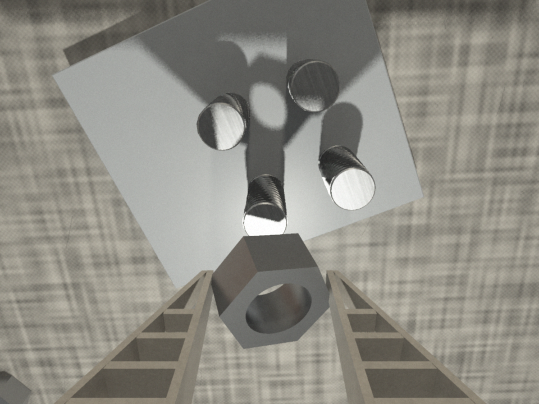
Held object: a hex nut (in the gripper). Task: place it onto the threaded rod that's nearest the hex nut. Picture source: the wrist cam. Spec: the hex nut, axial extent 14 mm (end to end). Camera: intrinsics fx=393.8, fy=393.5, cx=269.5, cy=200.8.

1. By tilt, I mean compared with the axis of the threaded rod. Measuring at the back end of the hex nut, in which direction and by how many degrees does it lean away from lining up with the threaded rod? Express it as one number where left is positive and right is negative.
-17°
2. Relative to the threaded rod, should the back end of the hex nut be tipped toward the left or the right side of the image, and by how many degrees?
Toward the left side, 17 degrees
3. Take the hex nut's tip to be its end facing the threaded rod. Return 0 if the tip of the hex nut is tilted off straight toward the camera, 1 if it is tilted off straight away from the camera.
0
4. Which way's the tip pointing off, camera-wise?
Toward the camera.
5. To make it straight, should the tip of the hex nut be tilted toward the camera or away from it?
The tip should be tilted 12° away from the camera.
